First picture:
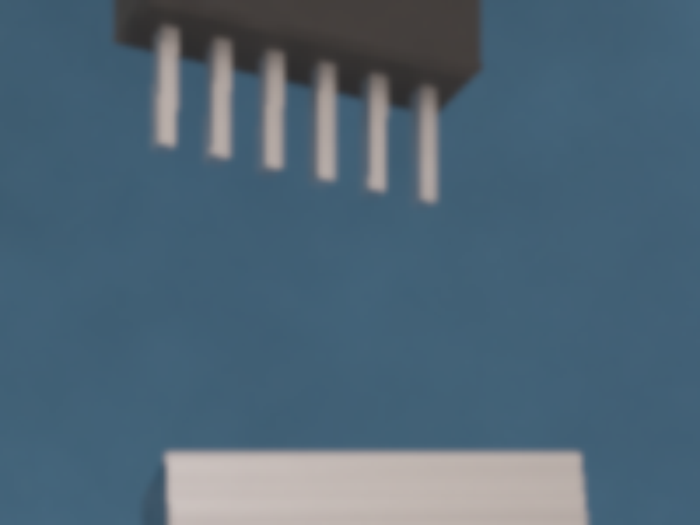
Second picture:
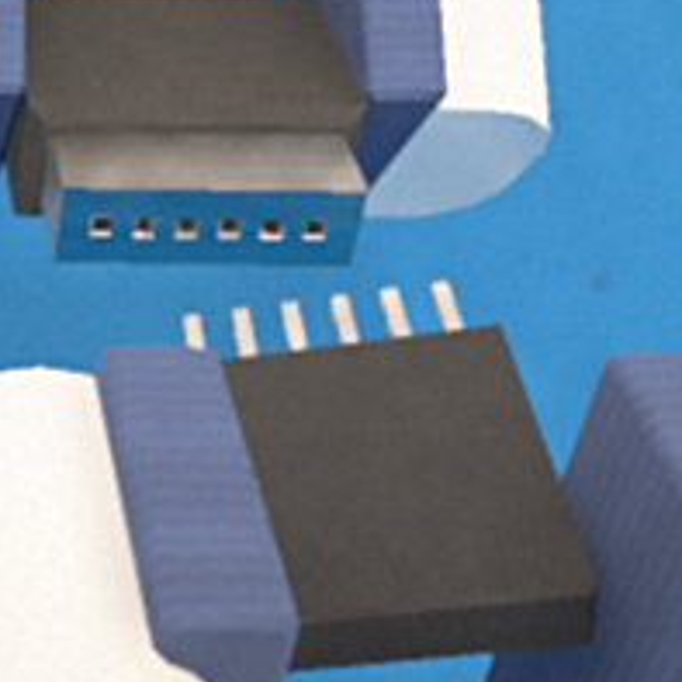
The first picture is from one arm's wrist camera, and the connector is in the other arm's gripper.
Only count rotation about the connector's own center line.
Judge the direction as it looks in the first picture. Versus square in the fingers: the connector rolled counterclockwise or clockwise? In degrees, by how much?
13 deg clockwise
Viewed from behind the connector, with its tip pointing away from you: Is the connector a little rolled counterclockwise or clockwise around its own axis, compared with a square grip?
counterclockwise
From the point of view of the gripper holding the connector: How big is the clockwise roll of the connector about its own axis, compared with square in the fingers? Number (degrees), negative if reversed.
-13
